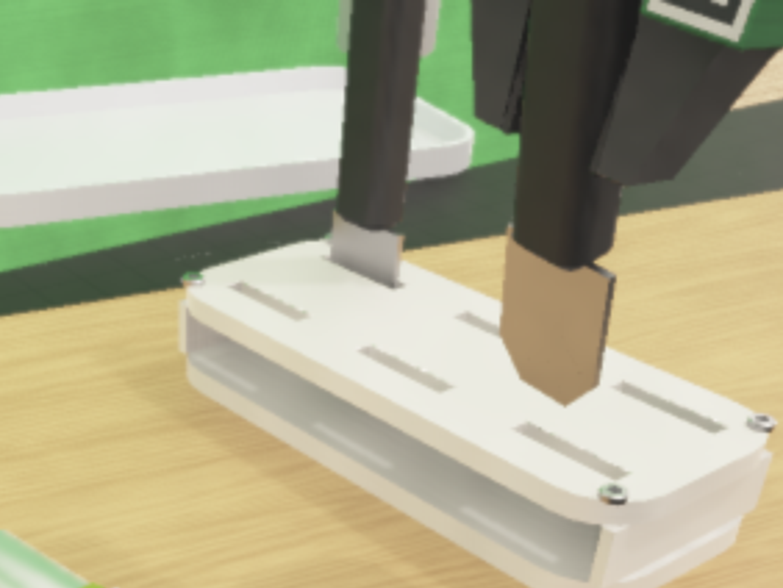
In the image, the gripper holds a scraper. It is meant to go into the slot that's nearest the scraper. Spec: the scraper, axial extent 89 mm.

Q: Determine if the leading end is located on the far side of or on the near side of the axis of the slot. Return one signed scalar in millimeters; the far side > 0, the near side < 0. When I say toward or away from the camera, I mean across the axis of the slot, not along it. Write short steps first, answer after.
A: Leading end at (543, 392), slot at (569, 449)
Gap along the axis ≈ 15.4 mm
Pushed straight in, it lands at (530, 461)
Its miss has a component of 17.9 px to the near side
Scale that way ≈ 2.33 px/mm
Offset = 17.9 / 2.33 = 7.7 mm
=> -7.7

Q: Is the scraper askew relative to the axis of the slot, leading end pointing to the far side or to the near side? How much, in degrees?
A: Far side, 14 deg

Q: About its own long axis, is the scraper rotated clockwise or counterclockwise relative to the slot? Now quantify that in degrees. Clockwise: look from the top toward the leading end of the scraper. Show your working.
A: Across its leading end, its midline runs from (521, 378) to (566, 406)
Matched to the slot, that would run from (521, 379) to (567, 406)
So it's rolled about 2° clockwise
=> Clockwise, 2 deg

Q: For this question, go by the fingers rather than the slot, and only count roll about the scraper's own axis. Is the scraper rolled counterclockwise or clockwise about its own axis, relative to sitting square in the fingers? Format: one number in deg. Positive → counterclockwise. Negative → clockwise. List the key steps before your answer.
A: Across its leading end, its midline runs from (521, 378) to (566, 406)
Square in the fingers, that would run from (521, 379) to (567, 406)
So it's rolled about 2° clockwise
=> -2

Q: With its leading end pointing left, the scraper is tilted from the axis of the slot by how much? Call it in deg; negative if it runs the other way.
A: -3

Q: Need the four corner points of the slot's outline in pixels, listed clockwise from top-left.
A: (510, 428), (526, 421), (631, 472), (614, 480)

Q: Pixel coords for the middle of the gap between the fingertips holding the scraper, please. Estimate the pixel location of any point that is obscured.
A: (569, 151)

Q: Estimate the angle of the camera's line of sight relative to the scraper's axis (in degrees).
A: 51 deg

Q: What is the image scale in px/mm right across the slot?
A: 5.0

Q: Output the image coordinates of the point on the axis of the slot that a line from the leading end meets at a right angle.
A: (583, 380)
